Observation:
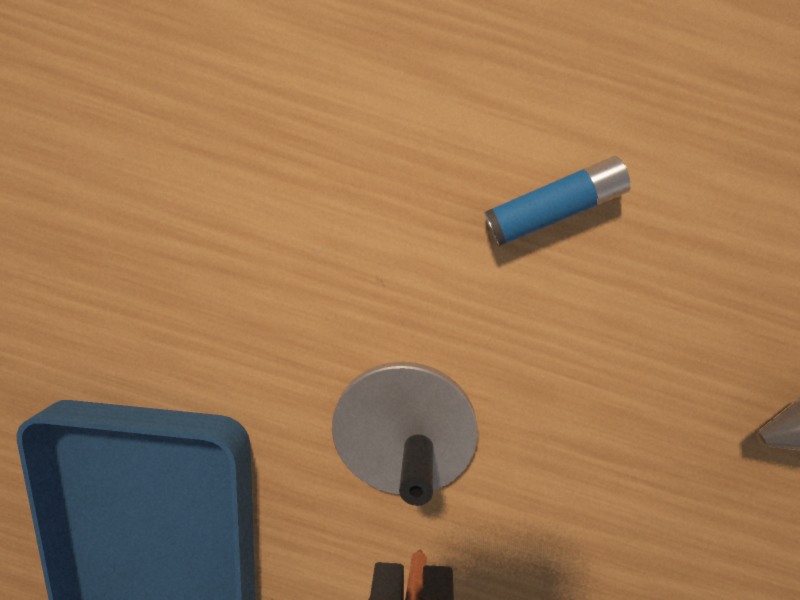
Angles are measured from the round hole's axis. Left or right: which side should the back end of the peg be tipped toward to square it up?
Right
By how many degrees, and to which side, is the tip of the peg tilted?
4.1° to the right
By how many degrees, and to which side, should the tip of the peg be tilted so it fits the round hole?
4.1° to the left
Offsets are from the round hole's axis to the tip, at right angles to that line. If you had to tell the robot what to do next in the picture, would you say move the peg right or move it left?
I'd say move it left.
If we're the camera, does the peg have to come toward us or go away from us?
toward us
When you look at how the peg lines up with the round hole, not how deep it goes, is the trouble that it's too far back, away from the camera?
Yes
